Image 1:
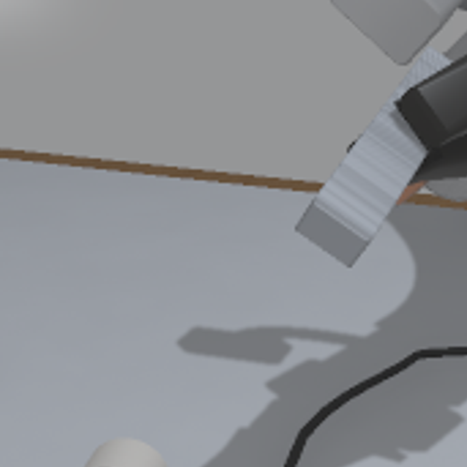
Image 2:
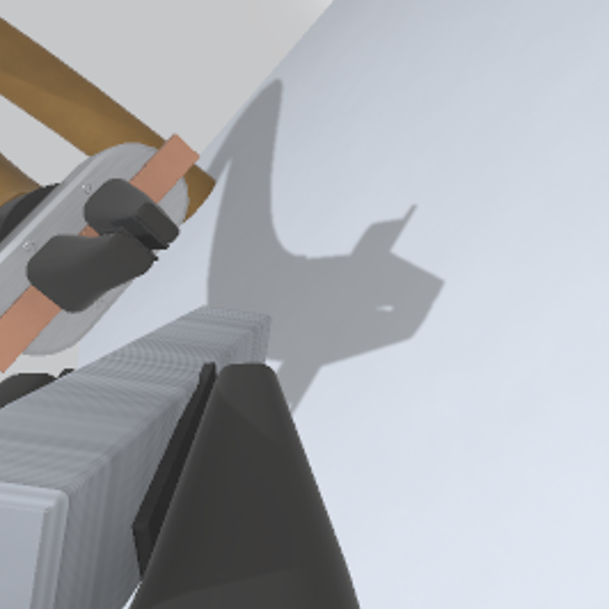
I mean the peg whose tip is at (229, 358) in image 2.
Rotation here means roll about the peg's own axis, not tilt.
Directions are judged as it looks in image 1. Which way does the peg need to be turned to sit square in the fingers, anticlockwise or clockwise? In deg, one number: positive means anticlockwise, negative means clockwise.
-10.7
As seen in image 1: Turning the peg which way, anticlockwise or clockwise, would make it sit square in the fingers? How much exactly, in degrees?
10.7° clockwise
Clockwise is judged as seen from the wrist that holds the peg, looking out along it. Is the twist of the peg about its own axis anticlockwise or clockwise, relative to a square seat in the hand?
Clockwise
